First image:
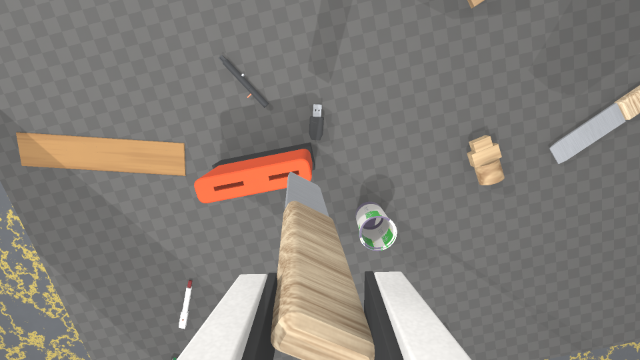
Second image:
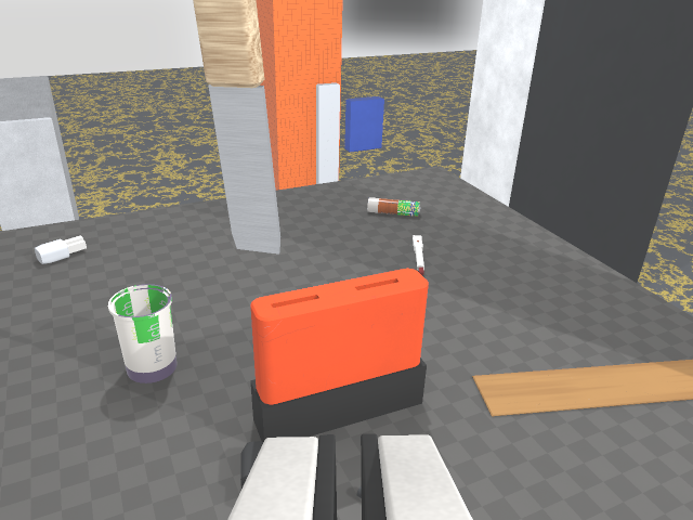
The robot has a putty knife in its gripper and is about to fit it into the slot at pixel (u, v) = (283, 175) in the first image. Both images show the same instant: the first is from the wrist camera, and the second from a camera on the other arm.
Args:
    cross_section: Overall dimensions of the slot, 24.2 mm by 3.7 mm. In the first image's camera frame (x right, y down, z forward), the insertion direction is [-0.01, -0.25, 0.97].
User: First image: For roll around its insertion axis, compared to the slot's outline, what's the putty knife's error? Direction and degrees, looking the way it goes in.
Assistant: Clockwise 40°
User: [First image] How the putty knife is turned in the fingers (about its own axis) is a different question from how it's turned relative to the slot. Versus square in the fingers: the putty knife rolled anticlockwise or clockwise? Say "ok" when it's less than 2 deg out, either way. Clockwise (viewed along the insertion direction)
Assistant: Clockwise
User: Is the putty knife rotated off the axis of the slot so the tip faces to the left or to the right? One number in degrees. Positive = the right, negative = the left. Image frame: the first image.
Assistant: -4
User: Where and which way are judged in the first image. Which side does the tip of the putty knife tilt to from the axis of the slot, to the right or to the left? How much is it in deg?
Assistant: Left, 4 deg
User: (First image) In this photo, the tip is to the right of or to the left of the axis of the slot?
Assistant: Right
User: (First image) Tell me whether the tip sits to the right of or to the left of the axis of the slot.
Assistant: Right
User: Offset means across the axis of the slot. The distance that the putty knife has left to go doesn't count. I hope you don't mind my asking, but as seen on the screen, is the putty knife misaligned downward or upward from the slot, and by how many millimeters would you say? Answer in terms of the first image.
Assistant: Upward, 5.1 mm
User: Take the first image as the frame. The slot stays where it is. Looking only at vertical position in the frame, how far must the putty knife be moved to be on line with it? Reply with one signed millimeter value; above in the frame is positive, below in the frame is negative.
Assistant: -5.1 mm
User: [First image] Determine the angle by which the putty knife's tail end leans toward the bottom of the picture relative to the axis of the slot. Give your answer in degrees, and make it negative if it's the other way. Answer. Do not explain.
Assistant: -1
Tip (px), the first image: (303, 179)
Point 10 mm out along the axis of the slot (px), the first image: (282, 178)
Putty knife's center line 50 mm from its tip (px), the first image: (306, 201)
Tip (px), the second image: (258, 250)
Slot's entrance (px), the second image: (295, 301)
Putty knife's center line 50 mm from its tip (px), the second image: (243, 144)
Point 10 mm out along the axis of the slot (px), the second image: (295, 283)
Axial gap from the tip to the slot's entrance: 32.3 mm
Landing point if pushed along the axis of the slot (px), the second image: (261, 310)
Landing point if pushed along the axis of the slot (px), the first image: (305, 169)
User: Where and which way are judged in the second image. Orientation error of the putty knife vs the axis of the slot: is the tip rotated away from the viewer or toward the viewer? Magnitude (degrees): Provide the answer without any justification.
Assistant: Away, 1 deg
